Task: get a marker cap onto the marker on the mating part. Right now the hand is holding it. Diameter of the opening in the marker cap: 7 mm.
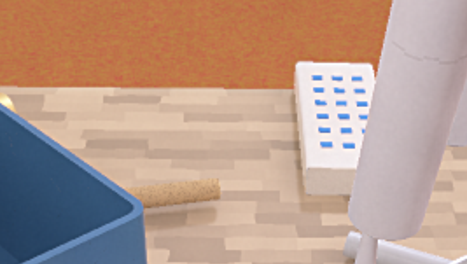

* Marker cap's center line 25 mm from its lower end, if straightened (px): (419,16)
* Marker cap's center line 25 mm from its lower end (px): (434,25)
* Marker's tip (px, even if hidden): (371,225)
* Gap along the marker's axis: 1.7 mm

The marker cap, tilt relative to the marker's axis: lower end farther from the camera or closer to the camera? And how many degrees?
Farther, 4 degrees

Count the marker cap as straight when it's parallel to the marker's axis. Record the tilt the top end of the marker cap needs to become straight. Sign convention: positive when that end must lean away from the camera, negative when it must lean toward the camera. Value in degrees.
4°
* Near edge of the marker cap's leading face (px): (380,241)

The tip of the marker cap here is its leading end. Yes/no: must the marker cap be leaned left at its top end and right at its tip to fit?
yes
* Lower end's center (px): (384,217)
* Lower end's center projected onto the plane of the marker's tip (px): (382,228)
